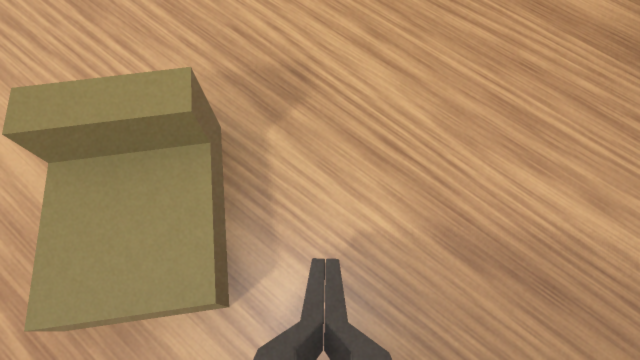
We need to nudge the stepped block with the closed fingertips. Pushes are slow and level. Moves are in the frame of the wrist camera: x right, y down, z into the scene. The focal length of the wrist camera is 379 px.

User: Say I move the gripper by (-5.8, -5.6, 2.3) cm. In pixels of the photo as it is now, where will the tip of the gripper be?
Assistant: (173, 113)

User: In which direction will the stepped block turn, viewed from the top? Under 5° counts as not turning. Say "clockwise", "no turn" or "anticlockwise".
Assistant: anticlockwise

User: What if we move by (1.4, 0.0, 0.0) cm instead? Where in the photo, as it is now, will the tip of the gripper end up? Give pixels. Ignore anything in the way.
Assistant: (367, 273)
